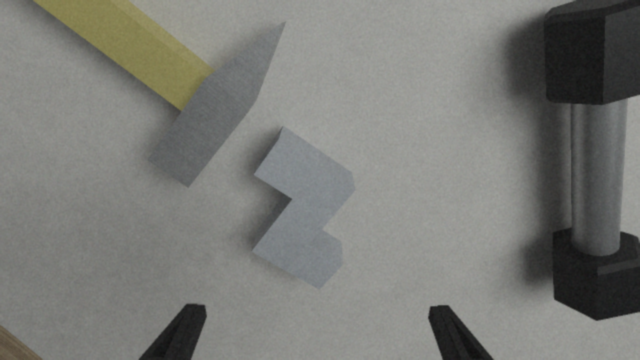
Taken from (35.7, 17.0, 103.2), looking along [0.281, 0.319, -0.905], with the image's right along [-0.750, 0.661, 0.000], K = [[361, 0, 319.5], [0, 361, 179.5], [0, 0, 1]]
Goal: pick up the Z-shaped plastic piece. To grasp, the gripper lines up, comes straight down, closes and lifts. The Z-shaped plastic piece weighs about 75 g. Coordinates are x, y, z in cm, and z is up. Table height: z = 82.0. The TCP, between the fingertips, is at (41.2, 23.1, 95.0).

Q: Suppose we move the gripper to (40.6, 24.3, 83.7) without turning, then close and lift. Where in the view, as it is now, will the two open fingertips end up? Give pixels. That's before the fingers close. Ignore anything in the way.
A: (283, 172) and (397, 173)

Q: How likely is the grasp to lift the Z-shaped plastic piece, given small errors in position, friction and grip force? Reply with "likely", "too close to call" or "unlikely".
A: unlikely

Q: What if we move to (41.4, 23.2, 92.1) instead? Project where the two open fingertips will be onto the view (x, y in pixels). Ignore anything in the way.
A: (228, 256) and (406, 257)

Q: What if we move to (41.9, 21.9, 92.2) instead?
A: (191, 242) and (374, 243)

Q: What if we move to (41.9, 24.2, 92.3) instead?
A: (237, 282) and (411, 283)

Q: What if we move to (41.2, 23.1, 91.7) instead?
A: (230, 245) and (404, 246)

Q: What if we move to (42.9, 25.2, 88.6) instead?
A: (253, 254) and (389, 255)

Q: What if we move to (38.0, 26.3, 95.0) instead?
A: (355, 317) and (574, 318)
